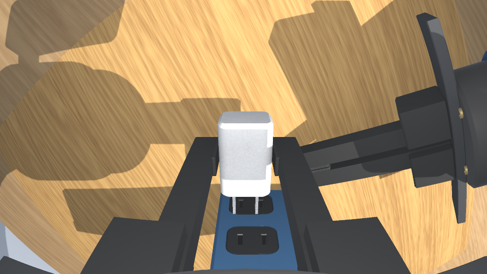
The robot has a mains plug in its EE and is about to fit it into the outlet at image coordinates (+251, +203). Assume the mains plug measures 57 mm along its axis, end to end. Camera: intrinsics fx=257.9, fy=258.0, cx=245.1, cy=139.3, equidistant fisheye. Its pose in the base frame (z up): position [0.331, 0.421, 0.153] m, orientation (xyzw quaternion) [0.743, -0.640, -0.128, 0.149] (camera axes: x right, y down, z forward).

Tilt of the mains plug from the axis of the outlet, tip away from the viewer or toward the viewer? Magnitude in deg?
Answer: 0 degrees
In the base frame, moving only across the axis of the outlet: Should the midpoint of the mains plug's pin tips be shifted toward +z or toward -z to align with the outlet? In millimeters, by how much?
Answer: -z, 10.5 mm
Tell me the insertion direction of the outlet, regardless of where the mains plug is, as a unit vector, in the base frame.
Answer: [-0.99, -0.15, 0.00]
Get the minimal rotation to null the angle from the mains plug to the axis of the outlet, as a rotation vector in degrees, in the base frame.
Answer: [0, 0, 0]
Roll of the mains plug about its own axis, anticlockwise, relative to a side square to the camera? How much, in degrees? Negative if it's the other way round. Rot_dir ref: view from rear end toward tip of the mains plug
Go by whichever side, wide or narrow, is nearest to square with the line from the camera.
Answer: 0
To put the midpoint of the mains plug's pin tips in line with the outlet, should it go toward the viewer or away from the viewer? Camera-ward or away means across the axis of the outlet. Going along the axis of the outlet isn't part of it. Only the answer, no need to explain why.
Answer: Away
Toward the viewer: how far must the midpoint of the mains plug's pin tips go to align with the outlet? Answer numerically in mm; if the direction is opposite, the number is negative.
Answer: -10.6
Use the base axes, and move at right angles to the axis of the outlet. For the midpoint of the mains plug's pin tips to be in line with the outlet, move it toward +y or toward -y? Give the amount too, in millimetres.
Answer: -y, 3.5 mm
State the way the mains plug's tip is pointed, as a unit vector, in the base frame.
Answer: [-0.99, -0.15, 0.00]
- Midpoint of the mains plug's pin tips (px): [245, 211]
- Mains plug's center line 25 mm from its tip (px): [245, 174]
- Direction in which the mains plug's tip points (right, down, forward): [0.00, 0.92, 0.39]
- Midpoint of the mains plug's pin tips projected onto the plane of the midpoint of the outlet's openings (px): [245, 214]
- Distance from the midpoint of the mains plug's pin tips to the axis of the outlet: 11.1 mm
